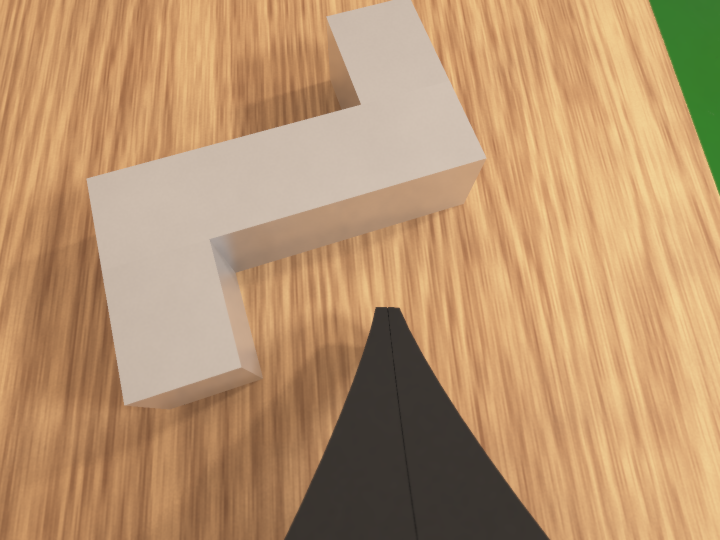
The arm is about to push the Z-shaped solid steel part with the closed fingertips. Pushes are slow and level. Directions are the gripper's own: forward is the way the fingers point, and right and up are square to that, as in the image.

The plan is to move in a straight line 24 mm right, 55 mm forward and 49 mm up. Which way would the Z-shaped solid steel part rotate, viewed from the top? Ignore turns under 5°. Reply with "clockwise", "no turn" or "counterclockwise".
counterclockwise
